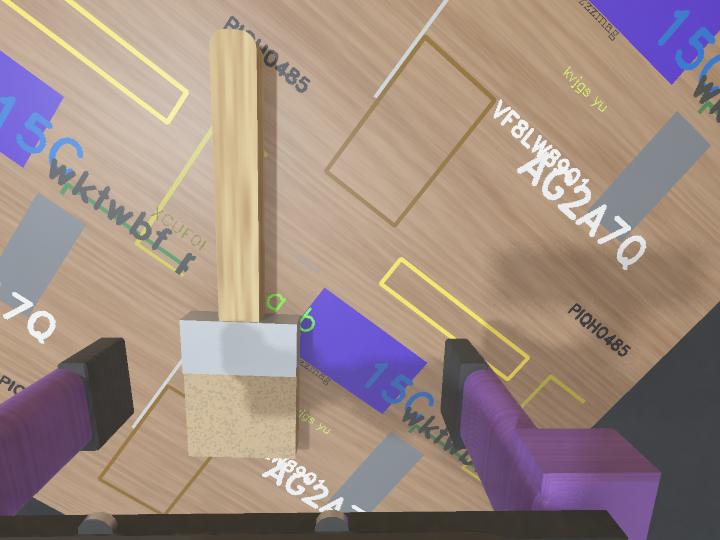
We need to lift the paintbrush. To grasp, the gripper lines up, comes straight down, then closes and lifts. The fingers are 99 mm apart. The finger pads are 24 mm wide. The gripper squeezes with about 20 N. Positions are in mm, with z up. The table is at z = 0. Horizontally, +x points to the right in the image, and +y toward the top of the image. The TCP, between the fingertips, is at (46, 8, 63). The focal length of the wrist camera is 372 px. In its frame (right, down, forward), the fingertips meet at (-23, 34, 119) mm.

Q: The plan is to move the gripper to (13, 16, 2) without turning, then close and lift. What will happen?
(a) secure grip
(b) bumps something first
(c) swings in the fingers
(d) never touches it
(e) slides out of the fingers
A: a

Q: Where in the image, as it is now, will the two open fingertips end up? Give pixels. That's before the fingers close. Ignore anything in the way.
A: (131, 298) and (342, 299)

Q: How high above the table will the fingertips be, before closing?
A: 2 mm
